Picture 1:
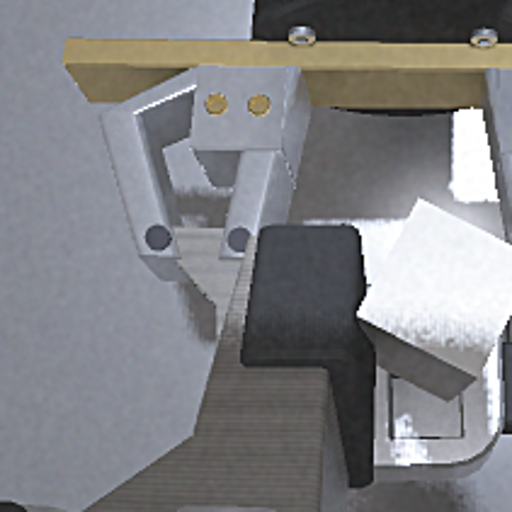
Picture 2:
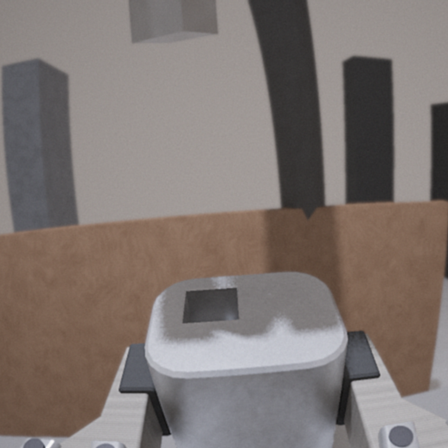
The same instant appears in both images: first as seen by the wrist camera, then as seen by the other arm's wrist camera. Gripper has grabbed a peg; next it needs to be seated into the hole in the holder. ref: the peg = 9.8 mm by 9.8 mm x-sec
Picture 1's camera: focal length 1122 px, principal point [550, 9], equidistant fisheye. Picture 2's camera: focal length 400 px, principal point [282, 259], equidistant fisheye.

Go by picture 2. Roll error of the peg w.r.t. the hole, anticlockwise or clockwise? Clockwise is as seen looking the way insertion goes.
Clockwise
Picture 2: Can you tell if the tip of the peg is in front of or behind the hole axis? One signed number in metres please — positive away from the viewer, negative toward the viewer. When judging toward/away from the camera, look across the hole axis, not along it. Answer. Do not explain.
0.000
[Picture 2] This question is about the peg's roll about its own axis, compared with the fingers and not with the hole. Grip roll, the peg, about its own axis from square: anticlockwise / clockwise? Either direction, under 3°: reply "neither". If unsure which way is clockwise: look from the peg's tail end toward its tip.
Clockwise
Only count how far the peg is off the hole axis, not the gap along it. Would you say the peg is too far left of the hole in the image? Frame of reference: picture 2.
Yes
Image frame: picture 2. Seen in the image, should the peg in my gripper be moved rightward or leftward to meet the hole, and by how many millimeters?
Rightward, 2 mm
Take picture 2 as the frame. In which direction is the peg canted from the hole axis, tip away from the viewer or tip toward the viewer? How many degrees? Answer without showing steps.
5.1° toward
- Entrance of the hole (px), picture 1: [425, 402]
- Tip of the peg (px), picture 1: [429, 345]
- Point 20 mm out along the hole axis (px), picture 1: [421, 385]
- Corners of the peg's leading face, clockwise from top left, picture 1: [410, 288], [486, 327], [448, 402], [371, 362]
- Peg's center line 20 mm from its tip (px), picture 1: [435, 327]
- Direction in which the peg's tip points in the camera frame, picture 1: [-0.13, 0.38, 0.92]
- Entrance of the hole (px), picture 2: [210, 303]
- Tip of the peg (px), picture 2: [175, 37]
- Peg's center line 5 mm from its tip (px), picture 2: [173, 7]
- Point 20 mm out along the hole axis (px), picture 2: [199, 213]
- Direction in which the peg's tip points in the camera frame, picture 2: [0.06, 0.90, 0.44]
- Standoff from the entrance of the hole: 0.051 m
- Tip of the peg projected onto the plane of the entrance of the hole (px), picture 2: [202, 305]
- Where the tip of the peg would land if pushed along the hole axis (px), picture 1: [435, 399]
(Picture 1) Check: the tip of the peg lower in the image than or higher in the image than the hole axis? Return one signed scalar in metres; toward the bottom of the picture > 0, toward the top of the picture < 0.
-0.001
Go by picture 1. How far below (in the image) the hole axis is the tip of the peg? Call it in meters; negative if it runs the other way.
-0.001
